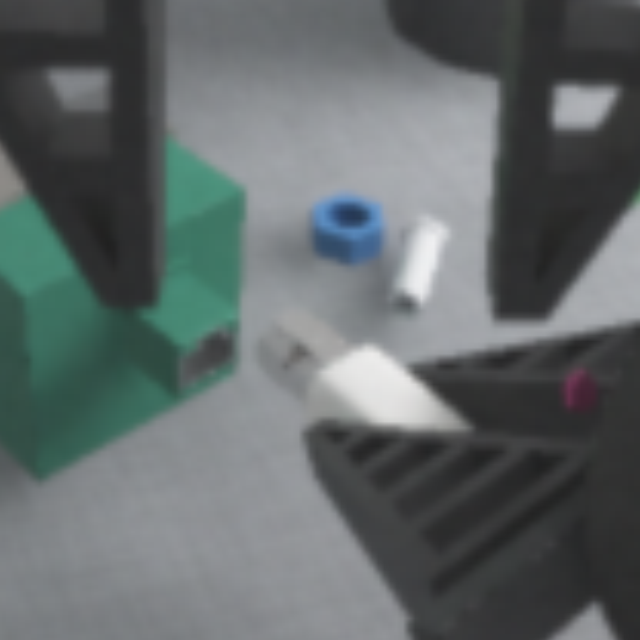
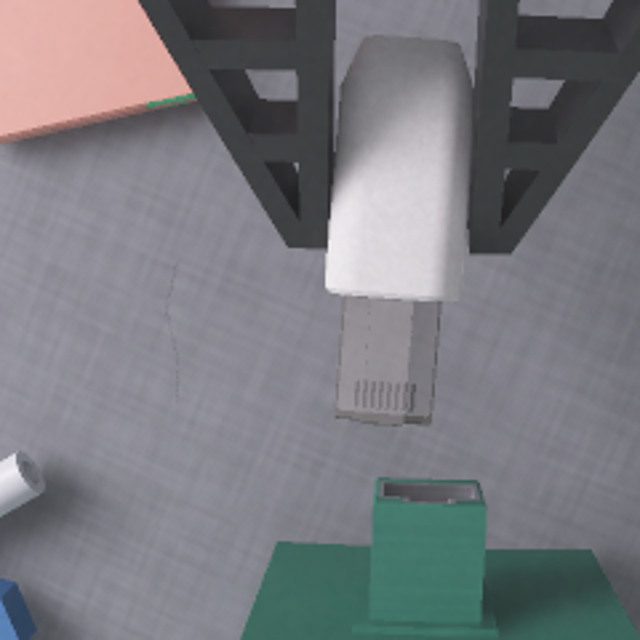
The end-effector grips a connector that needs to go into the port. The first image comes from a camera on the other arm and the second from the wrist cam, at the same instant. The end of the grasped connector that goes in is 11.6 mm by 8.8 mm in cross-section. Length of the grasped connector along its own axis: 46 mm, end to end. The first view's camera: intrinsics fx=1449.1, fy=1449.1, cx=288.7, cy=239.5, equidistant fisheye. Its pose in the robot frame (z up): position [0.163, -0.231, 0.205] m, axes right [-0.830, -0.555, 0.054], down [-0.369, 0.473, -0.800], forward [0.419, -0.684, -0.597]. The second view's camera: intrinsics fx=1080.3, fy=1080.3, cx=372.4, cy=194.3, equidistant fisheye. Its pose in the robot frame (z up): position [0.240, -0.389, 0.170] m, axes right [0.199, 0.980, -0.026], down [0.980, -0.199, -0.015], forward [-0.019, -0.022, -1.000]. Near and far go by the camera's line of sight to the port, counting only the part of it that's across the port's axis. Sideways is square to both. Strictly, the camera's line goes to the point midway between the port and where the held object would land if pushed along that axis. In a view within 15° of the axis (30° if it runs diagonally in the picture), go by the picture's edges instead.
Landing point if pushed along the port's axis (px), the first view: x=237, y=304
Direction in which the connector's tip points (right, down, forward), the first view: [-0.65, -0.50, 0.58]
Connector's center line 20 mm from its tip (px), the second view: x=396, y=254
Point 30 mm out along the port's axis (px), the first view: x=324, y=447
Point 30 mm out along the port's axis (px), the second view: x=437, y=265
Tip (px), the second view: x=383, y=417

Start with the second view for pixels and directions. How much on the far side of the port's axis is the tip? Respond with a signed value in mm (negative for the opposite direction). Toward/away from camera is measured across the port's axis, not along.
-9.5

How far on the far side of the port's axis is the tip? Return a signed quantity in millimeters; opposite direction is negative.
-9.5
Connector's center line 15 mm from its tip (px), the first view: x=338, y=384

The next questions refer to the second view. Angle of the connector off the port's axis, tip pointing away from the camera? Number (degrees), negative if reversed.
-1.1

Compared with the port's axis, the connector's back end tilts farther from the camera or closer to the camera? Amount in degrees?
1.1° farther

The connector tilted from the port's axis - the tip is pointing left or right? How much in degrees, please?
2.5° left

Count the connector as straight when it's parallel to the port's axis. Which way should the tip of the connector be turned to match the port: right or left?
Right

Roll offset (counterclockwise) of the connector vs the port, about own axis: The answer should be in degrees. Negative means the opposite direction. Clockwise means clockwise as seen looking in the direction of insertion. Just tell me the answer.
0.0
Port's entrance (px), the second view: x=428, y=491
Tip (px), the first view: x=281, y=336
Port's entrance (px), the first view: x=210, y=357
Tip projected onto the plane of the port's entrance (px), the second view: x=379, y=508

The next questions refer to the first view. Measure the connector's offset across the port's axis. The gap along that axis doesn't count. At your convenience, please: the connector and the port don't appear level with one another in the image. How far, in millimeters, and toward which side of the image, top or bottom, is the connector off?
Toward the top, 10.8 mm
